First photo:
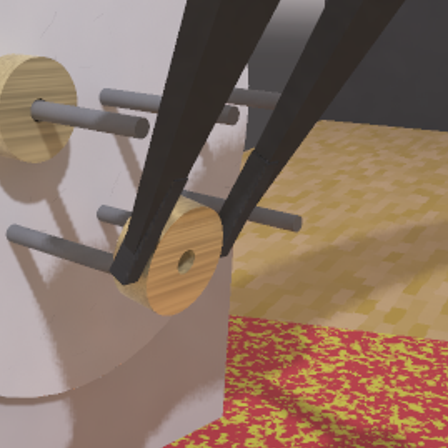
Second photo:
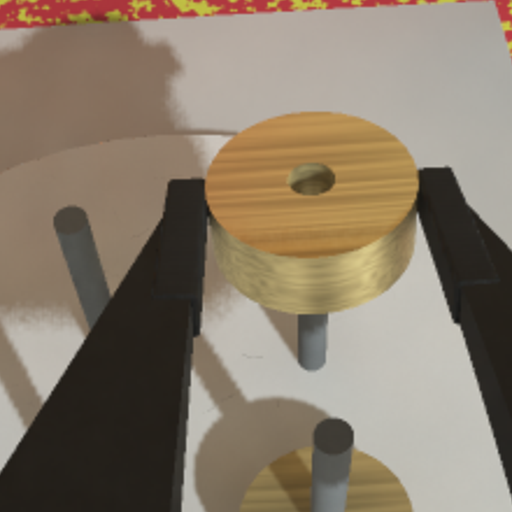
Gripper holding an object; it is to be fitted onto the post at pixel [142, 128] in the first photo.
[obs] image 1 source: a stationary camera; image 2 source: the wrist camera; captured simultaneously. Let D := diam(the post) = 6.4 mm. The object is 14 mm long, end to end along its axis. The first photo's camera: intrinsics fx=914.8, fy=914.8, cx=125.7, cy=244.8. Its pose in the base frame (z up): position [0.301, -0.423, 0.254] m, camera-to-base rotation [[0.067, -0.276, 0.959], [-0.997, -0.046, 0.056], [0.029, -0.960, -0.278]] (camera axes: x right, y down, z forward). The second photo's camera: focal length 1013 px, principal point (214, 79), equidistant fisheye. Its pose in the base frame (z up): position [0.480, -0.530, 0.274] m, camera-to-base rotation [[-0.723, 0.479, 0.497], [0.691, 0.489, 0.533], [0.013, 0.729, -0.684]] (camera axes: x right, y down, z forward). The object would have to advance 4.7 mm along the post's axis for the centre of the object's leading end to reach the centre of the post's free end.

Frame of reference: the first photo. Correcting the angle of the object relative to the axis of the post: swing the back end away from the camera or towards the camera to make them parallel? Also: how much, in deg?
Towards, 4 degrees

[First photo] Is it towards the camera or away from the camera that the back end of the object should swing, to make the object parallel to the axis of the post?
Towards

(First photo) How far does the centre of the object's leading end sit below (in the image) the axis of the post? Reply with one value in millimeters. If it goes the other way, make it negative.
33.1

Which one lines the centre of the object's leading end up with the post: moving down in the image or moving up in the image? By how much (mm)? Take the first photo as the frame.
Up, 33.1 mm

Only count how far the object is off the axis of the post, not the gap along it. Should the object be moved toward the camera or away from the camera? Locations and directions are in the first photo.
toward the camera

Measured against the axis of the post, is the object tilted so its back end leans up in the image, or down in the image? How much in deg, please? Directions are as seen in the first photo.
Down, 9 degrees

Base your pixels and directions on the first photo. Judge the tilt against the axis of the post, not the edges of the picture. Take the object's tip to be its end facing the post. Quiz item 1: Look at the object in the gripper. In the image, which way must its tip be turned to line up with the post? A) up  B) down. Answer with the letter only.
B

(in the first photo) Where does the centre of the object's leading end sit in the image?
(151, 245)

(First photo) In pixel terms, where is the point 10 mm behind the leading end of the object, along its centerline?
(176, 257)

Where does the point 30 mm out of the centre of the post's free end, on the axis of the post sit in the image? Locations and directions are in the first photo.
(223, 142)

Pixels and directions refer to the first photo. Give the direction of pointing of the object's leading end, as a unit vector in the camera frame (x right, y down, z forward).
[-0.73, -0.36, 0.58]

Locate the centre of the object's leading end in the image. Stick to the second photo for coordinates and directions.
(314, 237)

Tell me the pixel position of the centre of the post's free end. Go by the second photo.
(333, 436)

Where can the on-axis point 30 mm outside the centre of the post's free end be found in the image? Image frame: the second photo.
(340, 347)

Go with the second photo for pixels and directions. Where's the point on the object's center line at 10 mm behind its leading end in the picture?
(312, 195)

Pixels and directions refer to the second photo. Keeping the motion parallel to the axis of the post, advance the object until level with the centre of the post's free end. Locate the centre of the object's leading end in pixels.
(313, 252)

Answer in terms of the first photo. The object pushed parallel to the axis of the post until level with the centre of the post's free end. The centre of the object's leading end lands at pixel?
(140, 241)

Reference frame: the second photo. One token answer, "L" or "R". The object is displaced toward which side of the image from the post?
L

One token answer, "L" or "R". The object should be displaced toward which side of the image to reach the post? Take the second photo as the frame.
R

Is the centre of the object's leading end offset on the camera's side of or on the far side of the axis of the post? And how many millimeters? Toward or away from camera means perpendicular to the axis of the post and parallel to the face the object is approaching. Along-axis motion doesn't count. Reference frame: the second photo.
Far side, 34.5 mm

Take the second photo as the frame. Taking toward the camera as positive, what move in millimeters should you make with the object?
34.5 mm
